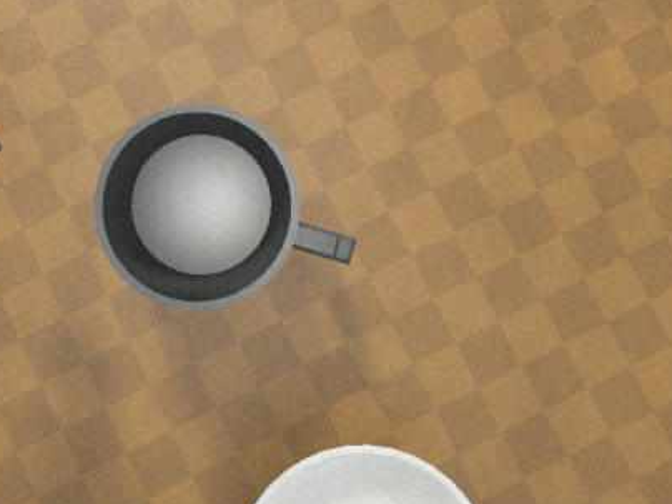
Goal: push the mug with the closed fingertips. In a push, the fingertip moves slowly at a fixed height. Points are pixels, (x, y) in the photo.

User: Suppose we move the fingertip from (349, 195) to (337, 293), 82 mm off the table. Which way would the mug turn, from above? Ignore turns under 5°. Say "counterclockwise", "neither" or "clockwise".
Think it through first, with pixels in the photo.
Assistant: In the photo, it goes mostly down.
The center of mass is at (211, 208).
The push's line passes right of the center of mass.
Pushing down, right of the center of mass, turns it clockwise.
Answer: clockwise
